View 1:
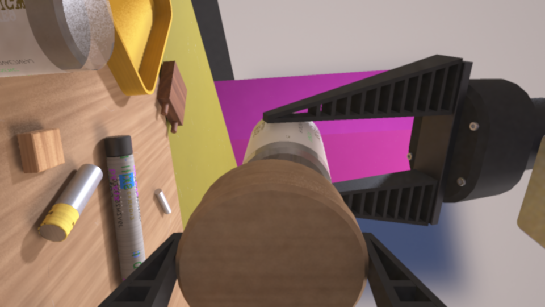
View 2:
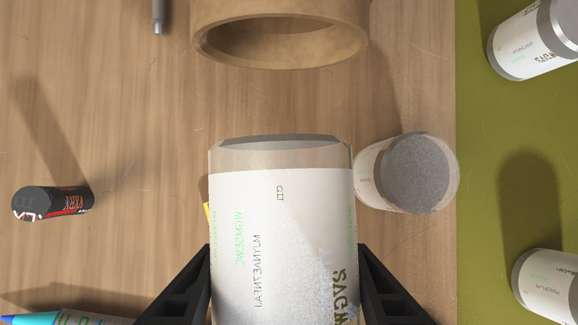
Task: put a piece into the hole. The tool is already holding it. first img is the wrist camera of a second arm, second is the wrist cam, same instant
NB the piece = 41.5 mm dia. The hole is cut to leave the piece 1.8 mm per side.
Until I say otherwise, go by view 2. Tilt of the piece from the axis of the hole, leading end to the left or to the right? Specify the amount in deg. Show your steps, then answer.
Leading end at x=280, y=143
50 mm back along its center line: x=286, y=318
If it were straight, that would be at x=279, y=316
The difference has a component of 6.9 px to the right
At about 3.51 px/mm, that's 6.9 / 3.51 = 2.0 mm
Its back end leans asin(2.0 / 50) = 2° that way, so its leading end points to the left
Final answer: 2° left
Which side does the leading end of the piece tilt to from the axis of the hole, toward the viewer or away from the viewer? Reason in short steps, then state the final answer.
If it were straight, the piece would be seen about 85° from end-on
It's seen about 83° from end-on
Its back end leans 85 - 83 = 2° toward the viewer, so its leading end points away from the viewer
Final answer: Away
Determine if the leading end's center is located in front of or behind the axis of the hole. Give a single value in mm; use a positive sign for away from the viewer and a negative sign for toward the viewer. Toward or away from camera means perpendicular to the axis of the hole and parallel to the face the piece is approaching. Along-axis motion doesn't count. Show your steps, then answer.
View 2: leading end at x=280, y=143, hole at x=280, y=48
View 1: leading end at x=284, y=193, hole at x=272, y=230
Let g be the gap along the axis, d the offset away from view 2's camera, and s the offset to the right in view 2
s ≈ -0.1 mm
In view 2 it looks 26.9 mm out along the axis: 0.95 g + 0.31 d = 26.9
In view 1 it looks 5.2 mm across the axis (right is positive): -1.0 d + 0.03 s = 5.2
Solving: g = 30.0 mm, d = -5.2 mm
Final answer: -5.2
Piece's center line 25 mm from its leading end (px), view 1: x=285, y=169
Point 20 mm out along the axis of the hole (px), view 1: x=272, y=204
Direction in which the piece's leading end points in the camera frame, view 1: [-0.04, 0.37, -0.93]
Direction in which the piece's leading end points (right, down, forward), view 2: [-0.04, -1.00, 0.09]
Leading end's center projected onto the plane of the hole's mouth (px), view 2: x=280, y=42
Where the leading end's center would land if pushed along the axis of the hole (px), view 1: x=286, y=231
